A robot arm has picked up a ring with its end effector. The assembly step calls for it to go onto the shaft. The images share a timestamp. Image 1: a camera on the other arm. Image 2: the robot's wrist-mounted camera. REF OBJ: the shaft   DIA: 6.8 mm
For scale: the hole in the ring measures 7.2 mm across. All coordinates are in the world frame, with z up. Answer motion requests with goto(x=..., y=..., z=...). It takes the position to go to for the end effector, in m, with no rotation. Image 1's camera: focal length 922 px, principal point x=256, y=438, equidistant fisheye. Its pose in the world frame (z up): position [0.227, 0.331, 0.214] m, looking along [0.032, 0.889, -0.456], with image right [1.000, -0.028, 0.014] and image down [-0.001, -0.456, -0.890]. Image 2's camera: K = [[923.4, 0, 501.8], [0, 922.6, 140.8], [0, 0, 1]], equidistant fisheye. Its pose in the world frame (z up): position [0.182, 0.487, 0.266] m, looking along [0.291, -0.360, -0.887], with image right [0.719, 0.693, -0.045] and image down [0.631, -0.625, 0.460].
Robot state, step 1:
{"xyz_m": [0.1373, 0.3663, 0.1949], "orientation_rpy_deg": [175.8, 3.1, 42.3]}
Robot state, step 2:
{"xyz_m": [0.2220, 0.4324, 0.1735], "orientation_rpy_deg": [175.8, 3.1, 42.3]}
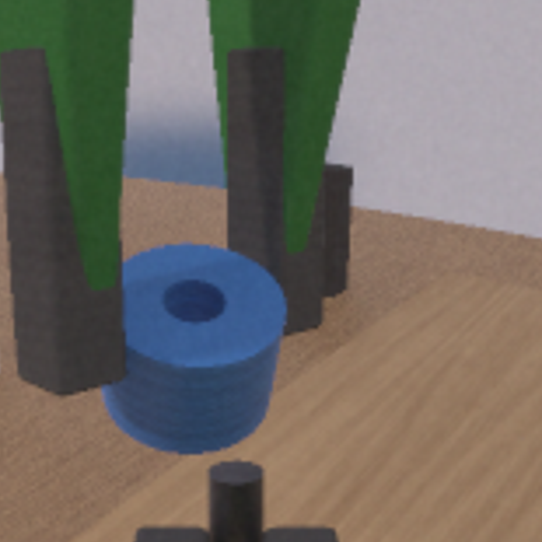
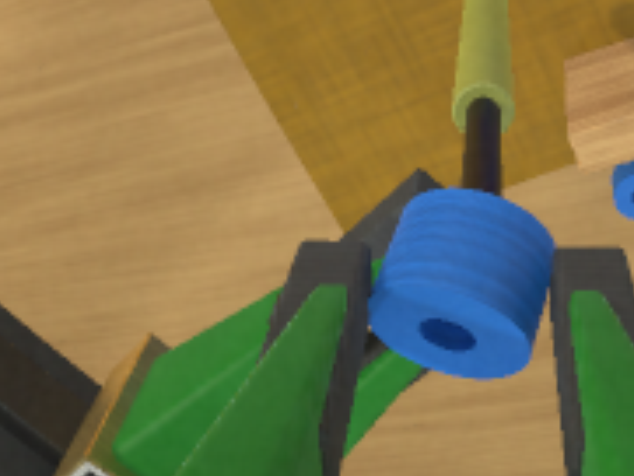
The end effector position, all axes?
[0.2220, 0.4324, 0.1735]
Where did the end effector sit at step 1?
[0.1373, 0.3663, 0.1949]
